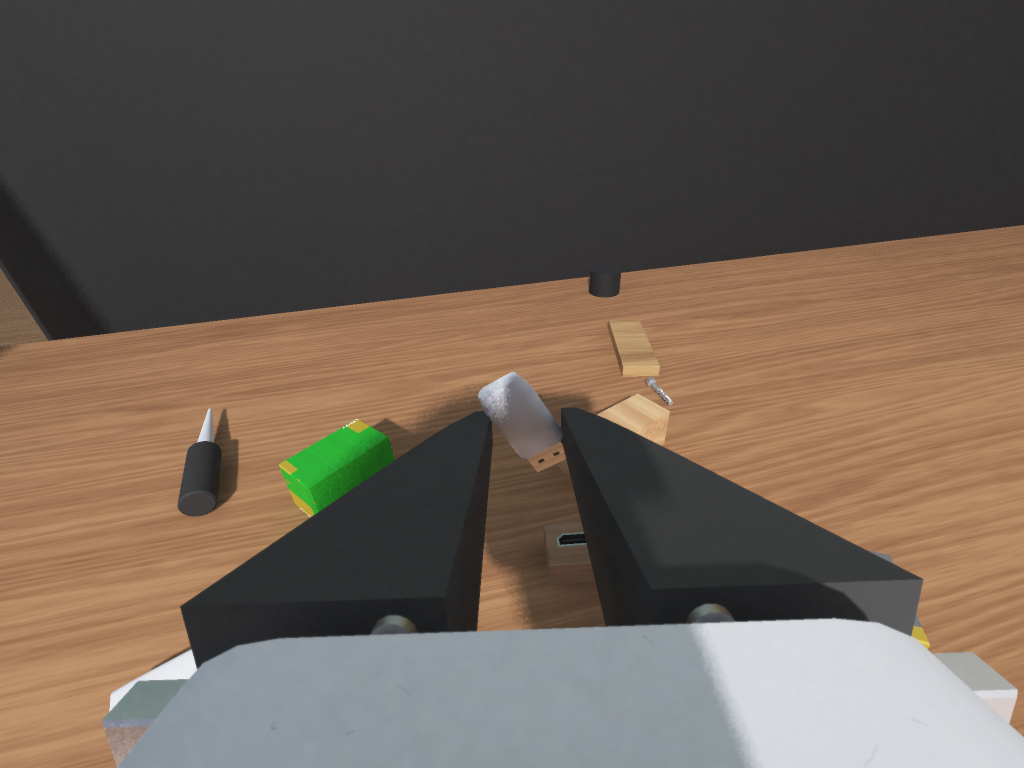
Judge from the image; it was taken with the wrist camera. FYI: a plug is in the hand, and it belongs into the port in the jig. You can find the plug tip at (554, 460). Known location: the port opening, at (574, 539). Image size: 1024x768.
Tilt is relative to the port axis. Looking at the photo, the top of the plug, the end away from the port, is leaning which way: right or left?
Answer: left
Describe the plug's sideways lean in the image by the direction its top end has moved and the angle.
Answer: Left, 29°
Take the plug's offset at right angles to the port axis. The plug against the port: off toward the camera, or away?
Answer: toward the camera
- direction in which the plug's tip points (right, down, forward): [0.53, 0.72, 0.44]
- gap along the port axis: 62.1 mm
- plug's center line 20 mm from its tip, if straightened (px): (554, 416)
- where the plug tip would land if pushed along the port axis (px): (553, 567)
